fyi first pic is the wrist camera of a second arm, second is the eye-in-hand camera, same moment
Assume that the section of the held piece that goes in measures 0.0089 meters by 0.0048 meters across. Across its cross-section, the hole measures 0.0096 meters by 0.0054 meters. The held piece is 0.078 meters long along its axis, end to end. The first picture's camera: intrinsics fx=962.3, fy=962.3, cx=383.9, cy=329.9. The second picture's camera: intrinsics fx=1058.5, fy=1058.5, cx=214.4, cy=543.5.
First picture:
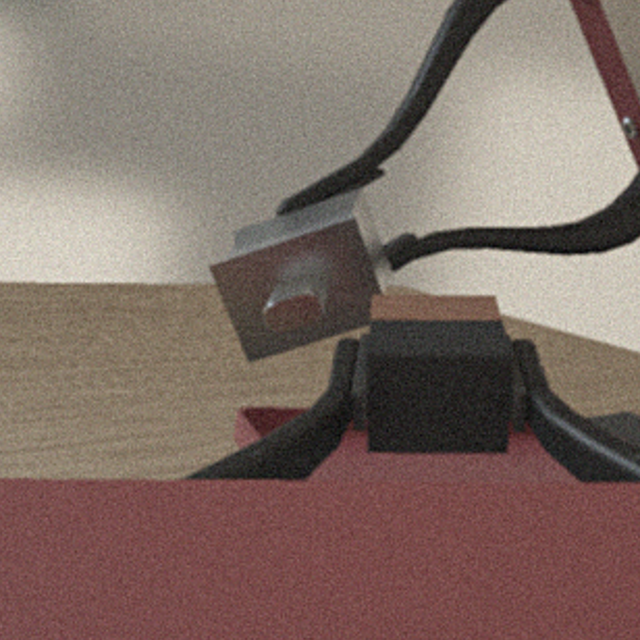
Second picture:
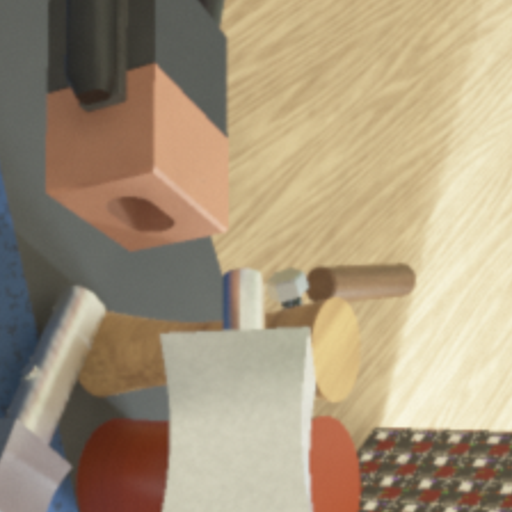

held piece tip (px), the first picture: (293, 313)
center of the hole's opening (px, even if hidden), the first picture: (433, 337)
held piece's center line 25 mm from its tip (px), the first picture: (310, 266)
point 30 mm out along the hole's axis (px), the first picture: (429, 278)
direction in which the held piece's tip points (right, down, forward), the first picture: [-0.02, 0.33, -0.94]
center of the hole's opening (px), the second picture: (140, 215)
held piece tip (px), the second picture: (243, 281)
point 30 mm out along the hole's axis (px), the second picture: (139, 487)
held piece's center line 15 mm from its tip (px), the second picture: (244, 399)
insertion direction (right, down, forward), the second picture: [0.00, -0.99, 0.12]
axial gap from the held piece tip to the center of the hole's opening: 1.1 mm
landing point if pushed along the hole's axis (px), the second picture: (243, 272)
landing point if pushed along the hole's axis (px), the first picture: (292, 315)
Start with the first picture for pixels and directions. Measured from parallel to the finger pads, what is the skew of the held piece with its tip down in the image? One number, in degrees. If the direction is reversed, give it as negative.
0
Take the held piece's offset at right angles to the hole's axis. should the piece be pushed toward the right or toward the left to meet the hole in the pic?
toward the right
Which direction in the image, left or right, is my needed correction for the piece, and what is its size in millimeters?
Right, 20.4 mm
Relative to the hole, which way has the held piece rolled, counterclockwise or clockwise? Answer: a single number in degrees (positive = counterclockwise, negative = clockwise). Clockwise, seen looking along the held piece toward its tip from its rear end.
-19
